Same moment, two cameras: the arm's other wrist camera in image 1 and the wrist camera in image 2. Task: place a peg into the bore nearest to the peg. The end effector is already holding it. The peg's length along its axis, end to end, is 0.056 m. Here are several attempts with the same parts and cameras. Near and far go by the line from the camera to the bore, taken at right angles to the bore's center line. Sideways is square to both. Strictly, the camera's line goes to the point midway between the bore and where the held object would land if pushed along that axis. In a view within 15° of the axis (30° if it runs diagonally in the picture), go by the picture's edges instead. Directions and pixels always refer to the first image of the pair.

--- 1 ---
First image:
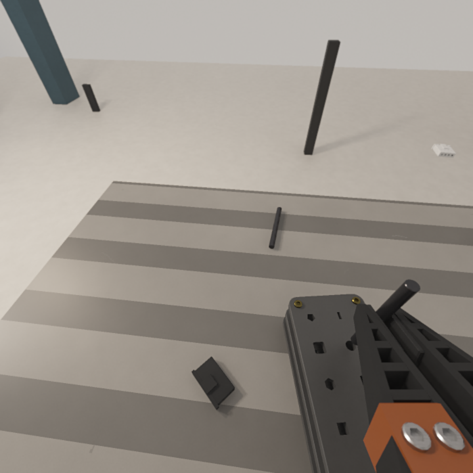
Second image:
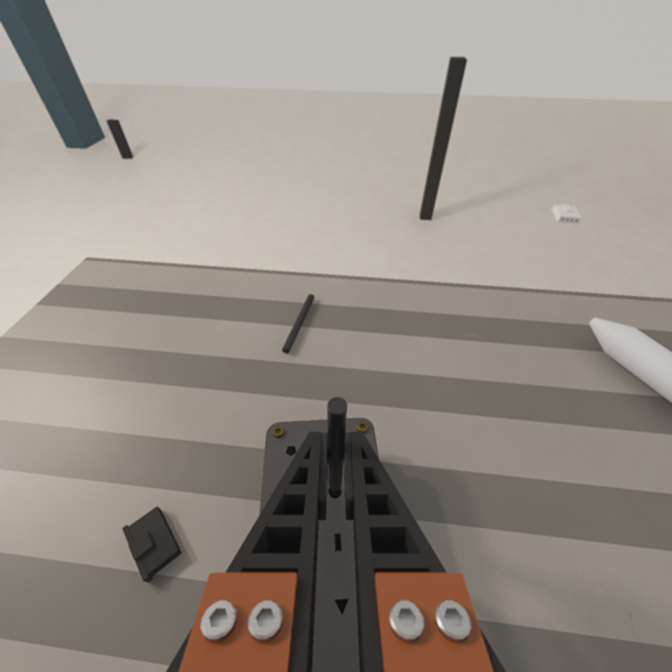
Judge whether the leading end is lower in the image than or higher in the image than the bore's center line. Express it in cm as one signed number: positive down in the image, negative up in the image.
-0.01

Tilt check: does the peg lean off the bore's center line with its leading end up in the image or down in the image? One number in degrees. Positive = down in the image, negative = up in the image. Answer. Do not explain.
0

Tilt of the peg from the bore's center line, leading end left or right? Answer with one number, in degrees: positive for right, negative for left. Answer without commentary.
0
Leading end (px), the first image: [355, 340]
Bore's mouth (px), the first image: [350, 345]
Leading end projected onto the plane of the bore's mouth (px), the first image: [350, 345]
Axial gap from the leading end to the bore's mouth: 0.75 cm

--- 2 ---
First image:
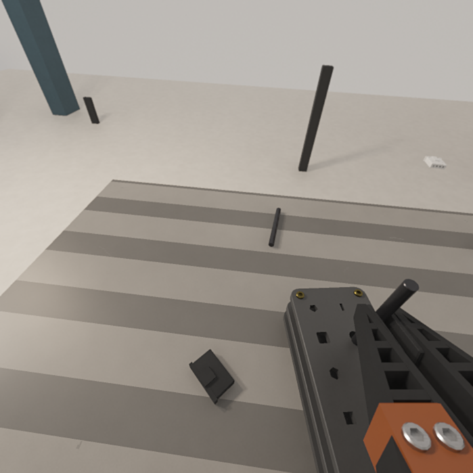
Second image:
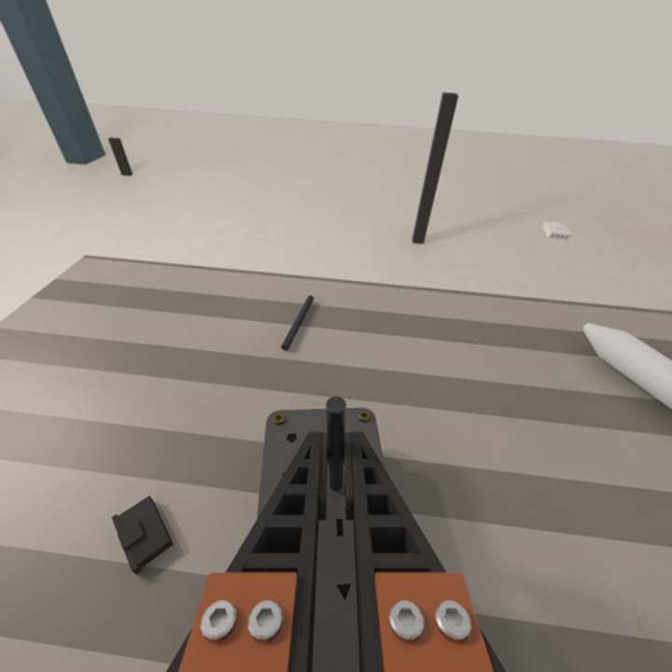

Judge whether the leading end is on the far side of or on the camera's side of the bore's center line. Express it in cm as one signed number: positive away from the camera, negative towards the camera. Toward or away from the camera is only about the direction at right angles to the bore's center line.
-0.21

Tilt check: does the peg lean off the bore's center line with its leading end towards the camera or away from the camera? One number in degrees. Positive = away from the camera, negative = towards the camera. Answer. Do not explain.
+4
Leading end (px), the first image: [356, 340]
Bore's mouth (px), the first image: [354, 336]
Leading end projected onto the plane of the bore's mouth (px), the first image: [355, 341]
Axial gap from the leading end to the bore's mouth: 0.05 cm
